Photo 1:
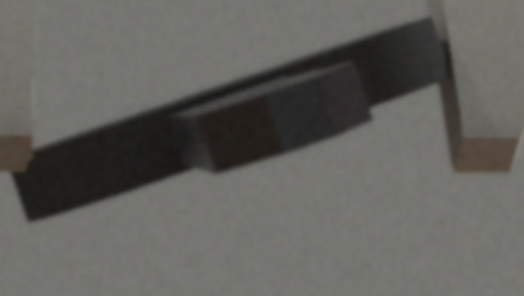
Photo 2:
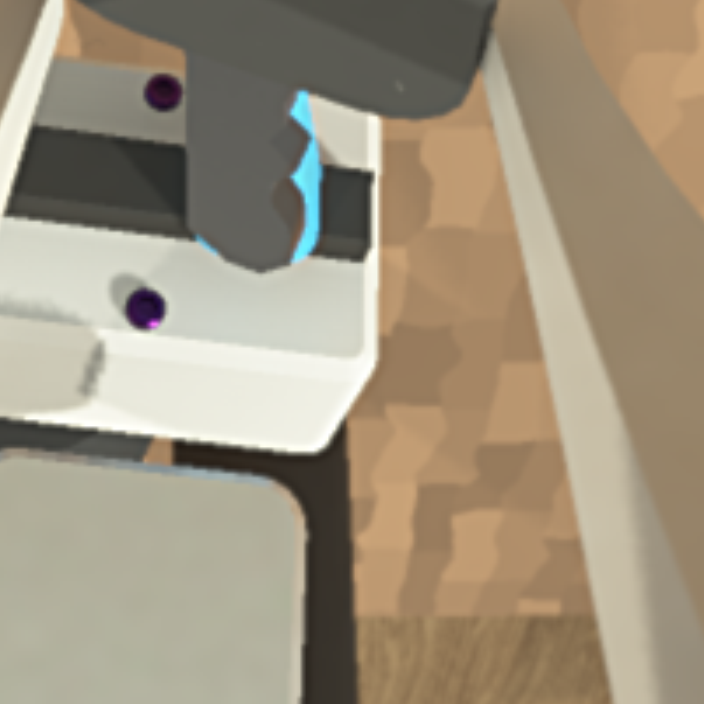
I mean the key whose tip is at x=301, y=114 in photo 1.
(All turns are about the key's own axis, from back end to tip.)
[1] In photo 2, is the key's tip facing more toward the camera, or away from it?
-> Away
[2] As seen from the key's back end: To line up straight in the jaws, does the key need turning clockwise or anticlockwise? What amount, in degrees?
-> 19° anticlockwise
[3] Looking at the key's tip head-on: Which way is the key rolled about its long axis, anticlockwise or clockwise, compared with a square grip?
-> Anticlockwise
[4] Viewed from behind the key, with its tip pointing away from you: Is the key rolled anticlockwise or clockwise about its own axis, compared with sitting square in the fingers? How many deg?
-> 19° clockwise
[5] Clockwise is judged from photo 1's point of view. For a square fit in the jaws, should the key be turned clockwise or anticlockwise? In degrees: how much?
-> 19° clockwise
